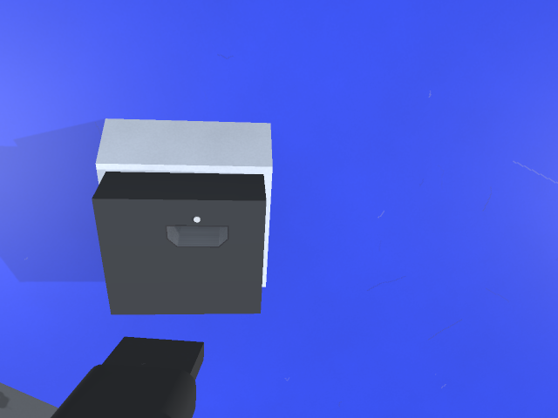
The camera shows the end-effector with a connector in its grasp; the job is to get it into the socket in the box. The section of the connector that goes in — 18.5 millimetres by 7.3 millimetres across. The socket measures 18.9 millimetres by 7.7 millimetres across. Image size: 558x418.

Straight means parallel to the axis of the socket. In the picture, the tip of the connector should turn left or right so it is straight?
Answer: left

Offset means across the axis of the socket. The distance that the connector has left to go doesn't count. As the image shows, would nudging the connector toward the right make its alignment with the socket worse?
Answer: No

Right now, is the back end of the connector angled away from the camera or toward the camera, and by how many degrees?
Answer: Toward the camera, 19 degrees
